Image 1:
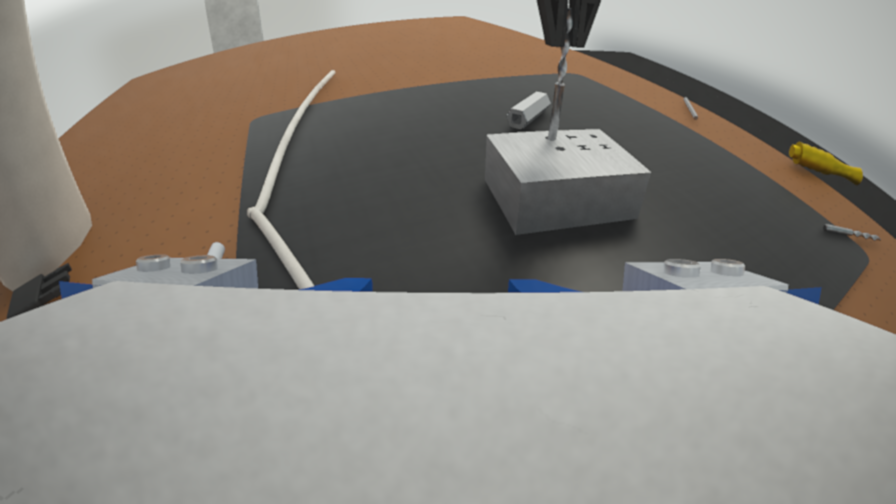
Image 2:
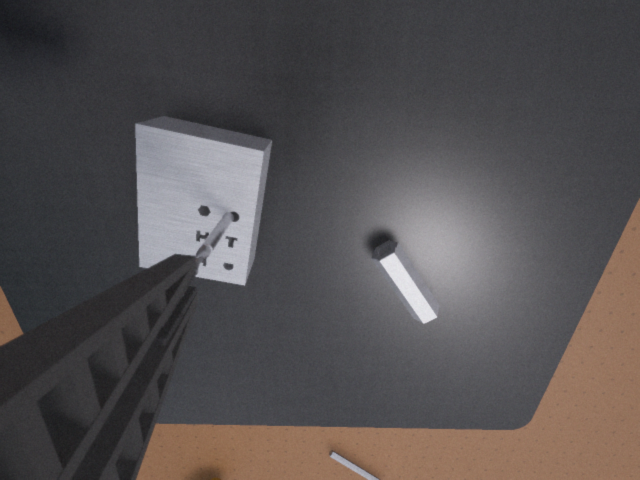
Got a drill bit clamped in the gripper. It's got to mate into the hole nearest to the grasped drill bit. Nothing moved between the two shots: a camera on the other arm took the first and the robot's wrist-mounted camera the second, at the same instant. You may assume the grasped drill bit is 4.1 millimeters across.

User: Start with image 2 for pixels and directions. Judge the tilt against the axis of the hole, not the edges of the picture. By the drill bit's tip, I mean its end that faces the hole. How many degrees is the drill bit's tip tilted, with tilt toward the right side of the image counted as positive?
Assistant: 1.9°
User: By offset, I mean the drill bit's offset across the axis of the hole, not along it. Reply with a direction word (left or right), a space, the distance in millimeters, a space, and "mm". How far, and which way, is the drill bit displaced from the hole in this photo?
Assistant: left 1.9 mm
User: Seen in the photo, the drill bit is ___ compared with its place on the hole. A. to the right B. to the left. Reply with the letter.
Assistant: B
